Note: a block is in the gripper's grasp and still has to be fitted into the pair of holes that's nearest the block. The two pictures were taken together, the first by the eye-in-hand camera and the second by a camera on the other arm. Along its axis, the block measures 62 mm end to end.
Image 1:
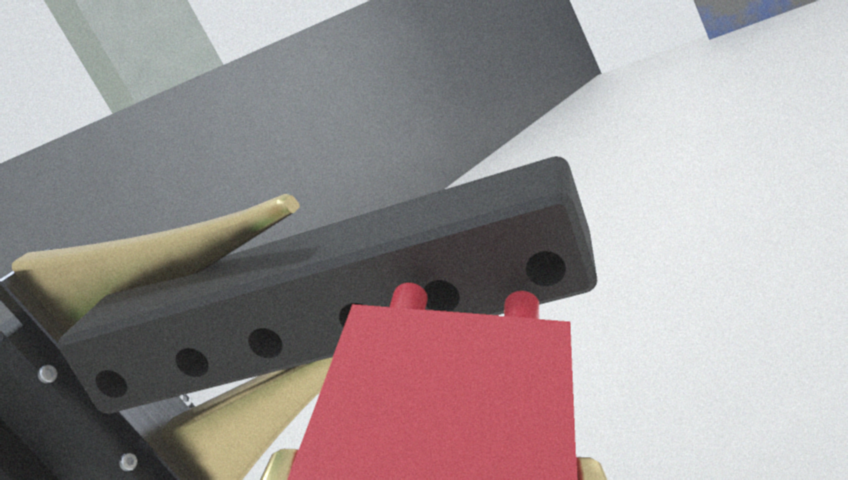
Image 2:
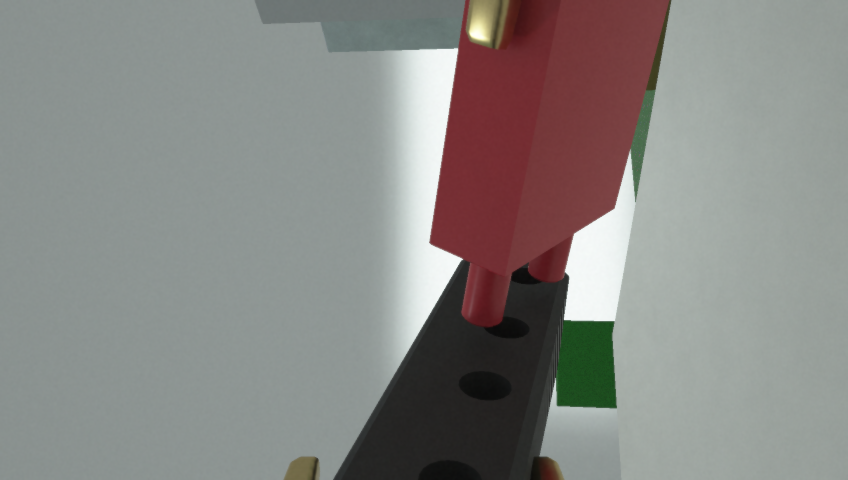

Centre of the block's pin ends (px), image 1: x=466, y=299
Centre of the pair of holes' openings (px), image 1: x=492, y=283
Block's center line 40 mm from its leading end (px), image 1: x=443, y=438
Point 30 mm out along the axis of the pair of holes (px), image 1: x=483, y=362
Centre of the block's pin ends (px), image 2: x=515, y=295
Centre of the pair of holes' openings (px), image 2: x=516, y=299
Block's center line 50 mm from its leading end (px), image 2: x=573, y=20
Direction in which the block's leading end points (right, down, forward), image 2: [-0.13, 0.89, 0.43]
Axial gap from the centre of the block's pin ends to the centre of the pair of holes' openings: 3.7 mm
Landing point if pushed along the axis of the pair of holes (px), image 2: x=513, y=312
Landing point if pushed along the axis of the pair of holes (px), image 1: x=467, y=291

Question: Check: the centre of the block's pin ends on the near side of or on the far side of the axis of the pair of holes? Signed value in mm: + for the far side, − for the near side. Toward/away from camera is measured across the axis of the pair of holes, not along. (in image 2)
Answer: -5.7

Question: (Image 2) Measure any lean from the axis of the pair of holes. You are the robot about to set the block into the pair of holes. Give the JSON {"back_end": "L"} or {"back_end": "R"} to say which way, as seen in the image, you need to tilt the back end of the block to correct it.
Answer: {"back_end": "L"}

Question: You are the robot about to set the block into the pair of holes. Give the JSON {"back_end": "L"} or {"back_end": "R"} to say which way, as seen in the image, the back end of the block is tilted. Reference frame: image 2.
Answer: {"back_end": "R"}

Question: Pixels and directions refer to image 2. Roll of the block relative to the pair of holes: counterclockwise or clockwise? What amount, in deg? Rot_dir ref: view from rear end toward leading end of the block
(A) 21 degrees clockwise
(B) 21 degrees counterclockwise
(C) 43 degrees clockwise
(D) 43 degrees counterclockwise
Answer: A

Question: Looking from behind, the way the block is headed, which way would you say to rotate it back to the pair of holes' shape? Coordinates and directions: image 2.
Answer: Counterclockwise.

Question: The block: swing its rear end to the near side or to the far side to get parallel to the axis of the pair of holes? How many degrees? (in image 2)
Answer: Far side, 3 degrees

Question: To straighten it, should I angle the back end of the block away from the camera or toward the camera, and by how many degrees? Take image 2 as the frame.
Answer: Away from the camera, 3 degrees
